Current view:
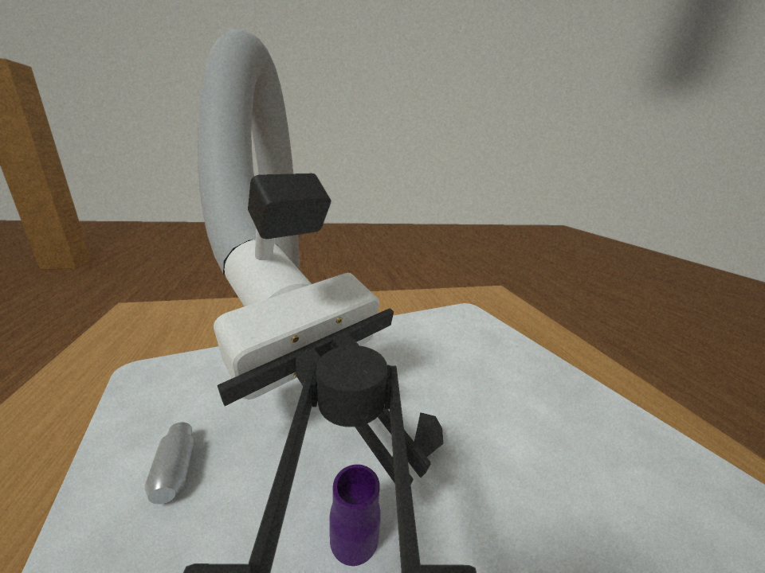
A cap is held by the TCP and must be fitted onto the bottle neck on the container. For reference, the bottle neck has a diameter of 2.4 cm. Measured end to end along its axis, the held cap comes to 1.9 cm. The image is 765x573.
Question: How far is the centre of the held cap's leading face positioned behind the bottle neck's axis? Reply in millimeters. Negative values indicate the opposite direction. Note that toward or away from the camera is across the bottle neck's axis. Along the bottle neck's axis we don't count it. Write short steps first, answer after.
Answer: Bottom at (351, 400), bottle neck at (356, 484)
Gap along the axis ≈ 55.9 mm
Pushed straight on, it lands at (349, 486)
Its miss has a component of 1.1 px toward the viewer
Scale that way ≈ 1.9 px/mm
Offset = 1.1 / 1.9 = 0.6 mm
Answer: -0.6
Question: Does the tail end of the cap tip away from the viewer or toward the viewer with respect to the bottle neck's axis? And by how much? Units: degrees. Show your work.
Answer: Bottom at (351, 400)
10 mm back along its center line: (352, 382)
If it were straight, that would be at (352, 382)
The difference has a component of 0.5 px toward the viewer
At about 1.56 px/mm, that's 0.5 / 1.56 = 0.3 mm
Its tail end leans asin(0.3 / 10) = 2° that way, so its bottom points away from the viewer
Answer: 2° toward
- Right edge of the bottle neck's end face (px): (378, 484)
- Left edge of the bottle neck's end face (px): (333, 485)
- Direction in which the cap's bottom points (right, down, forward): [-0.05, 0.91, 0.42]
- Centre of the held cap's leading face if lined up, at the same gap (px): (359, 399)
